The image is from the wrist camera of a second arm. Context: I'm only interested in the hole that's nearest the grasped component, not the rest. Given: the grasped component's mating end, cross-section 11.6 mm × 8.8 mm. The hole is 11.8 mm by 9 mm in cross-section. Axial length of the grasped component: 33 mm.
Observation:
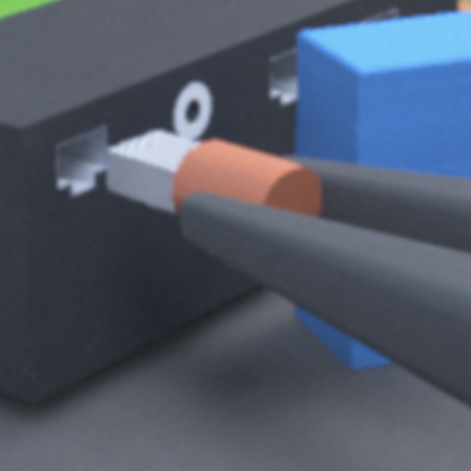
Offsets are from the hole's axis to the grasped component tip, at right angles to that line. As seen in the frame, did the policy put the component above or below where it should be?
Above
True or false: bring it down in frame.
True
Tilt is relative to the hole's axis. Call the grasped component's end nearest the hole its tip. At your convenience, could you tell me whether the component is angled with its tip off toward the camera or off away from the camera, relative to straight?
Away
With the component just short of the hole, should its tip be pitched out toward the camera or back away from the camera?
Out toward the camera
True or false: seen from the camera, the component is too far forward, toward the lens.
True
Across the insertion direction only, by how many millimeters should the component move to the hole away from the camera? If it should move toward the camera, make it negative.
+1.1 mm
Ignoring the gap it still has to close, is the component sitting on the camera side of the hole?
Yes
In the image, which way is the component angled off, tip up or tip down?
Tip up
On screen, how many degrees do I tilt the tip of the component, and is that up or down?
3°, down
